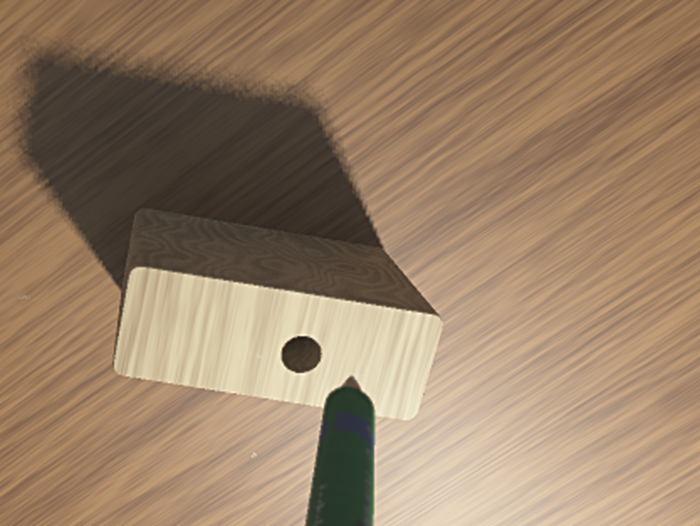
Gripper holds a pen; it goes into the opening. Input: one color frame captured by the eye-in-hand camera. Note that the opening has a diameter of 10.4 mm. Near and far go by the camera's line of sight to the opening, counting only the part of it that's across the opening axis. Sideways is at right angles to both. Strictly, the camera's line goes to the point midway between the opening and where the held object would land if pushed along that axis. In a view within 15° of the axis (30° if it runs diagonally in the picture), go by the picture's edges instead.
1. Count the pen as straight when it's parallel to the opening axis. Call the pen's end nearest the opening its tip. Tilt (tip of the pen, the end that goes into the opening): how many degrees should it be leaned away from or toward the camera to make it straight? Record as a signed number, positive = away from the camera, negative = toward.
-13°

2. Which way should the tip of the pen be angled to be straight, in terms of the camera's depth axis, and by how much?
Toward the camera, 13°

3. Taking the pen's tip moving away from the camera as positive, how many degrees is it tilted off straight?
13°

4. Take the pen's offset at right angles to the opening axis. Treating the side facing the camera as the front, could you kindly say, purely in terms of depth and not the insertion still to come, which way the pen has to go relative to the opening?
Toward the back

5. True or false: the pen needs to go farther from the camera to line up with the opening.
True

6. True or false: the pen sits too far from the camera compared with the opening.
False

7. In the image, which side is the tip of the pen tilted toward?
Right

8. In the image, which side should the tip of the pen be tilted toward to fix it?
Left

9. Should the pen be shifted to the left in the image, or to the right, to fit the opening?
It should be shifted to the left.
